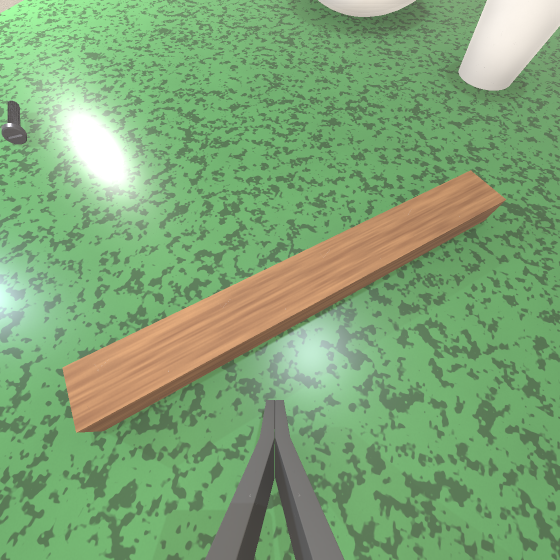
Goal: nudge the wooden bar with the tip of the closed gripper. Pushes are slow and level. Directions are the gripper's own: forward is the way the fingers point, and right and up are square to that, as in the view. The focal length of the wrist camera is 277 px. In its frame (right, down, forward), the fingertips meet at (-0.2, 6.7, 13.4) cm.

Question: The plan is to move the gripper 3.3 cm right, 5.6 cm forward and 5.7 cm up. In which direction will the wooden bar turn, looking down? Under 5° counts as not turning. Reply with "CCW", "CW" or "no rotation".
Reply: no rotation
